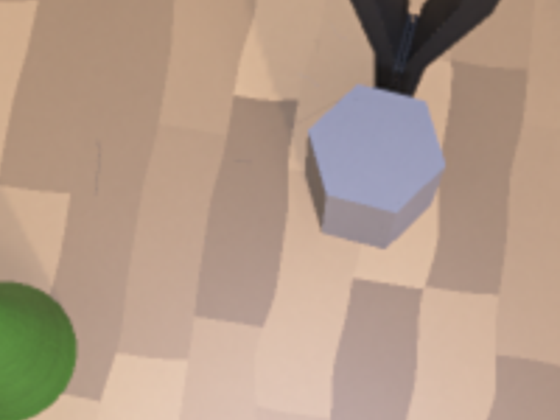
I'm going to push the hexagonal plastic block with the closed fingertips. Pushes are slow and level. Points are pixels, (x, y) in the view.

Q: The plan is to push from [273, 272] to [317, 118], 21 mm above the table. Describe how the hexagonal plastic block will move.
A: It slides, and turns clockwise by about 25° (seen from above).
